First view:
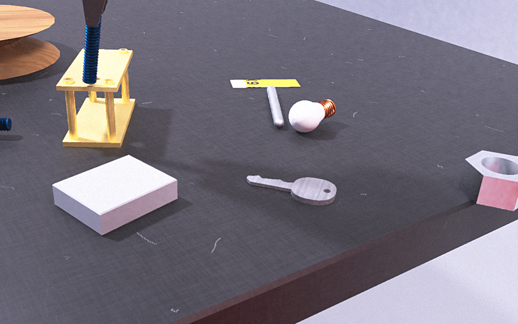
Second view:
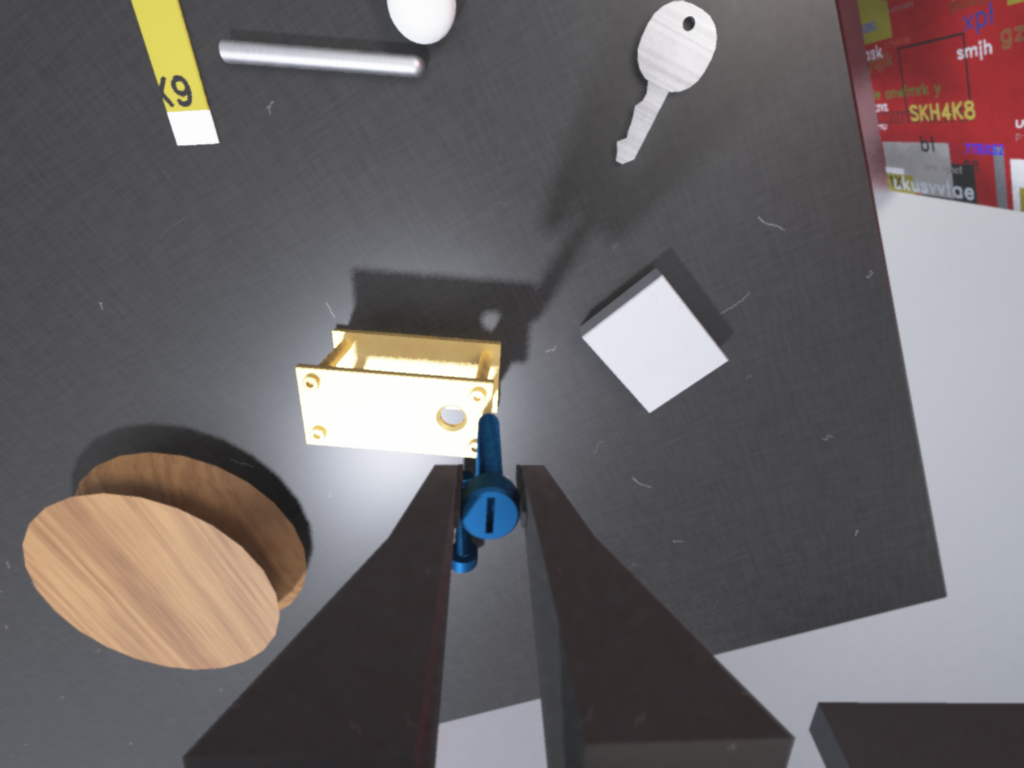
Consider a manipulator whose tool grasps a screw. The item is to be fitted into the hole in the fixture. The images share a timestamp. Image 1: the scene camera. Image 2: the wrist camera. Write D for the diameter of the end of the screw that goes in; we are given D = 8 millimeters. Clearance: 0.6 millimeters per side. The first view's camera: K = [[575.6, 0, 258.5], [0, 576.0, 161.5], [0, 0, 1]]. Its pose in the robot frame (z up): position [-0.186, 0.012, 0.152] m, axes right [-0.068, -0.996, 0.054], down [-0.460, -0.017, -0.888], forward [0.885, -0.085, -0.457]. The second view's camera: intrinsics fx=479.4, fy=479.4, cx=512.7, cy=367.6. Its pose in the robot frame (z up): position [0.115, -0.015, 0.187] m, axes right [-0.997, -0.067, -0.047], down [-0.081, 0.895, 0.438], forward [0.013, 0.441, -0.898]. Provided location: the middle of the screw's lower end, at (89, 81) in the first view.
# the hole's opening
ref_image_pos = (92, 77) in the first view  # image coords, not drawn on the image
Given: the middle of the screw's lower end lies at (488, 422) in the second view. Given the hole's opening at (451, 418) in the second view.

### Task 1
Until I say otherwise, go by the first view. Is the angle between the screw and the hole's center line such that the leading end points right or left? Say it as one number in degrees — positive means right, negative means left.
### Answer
-8
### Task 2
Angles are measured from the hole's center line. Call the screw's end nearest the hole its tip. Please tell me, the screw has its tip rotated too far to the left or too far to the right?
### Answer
Too far to the left.
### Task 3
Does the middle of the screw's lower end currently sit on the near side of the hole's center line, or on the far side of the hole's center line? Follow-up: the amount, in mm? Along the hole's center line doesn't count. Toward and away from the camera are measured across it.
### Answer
14 mm to the near side
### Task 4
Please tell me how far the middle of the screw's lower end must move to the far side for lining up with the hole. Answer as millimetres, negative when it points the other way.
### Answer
+14
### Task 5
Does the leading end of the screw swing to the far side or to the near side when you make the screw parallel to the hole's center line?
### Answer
Near side
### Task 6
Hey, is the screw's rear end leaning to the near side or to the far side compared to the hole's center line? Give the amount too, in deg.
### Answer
7 deg to the near side
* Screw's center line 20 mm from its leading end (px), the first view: (91, 48)
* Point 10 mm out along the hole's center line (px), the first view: (91, 60)
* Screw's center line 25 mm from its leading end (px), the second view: (489, 455)
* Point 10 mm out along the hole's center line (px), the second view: (446, 433)
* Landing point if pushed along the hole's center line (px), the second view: (489, 419)
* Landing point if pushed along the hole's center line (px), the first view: (89, 85)
